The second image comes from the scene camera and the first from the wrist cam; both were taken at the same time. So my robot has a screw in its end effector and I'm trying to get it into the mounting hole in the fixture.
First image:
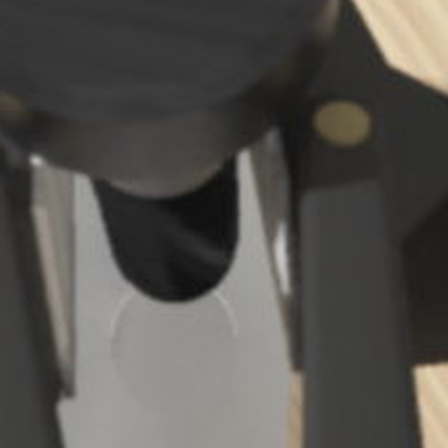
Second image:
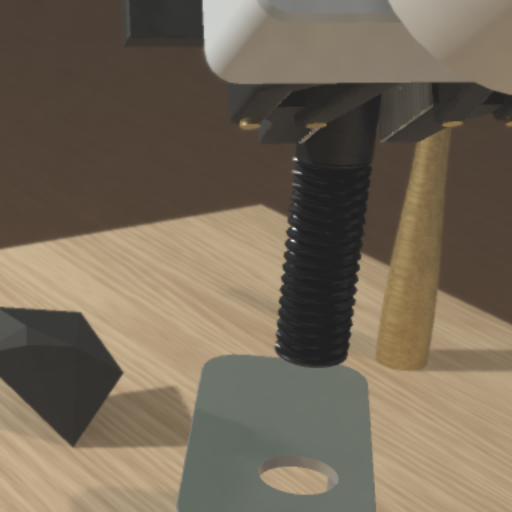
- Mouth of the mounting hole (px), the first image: (173, 340)
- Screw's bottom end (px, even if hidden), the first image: (174, 235)
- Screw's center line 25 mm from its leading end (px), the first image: (167, 186)
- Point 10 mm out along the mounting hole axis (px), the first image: (171, 328)
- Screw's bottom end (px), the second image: (310, 353)
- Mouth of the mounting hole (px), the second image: (298, 474)
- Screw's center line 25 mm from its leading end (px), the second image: (321, 265)
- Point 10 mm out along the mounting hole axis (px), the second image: (302, 442)
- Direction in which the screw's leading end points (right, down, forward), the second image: [-0.01, 0.90, 0.44]
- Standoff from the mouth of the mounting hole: 32 mm
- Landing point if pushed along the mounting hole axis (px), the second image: (298, 459)
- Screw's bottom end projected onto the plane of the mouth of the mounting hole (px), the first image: (182, 285)

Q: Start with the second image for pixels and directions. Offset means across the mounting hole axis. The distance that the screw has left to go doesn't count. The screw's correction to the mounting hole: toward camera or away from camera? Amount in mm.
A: Toward camera, 9 mm.

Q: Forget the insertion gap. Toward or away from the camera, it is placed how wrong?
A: Too far away from the camera

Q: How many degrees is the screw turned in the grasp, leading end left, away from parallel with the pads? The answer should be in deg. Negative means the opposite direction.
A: 0
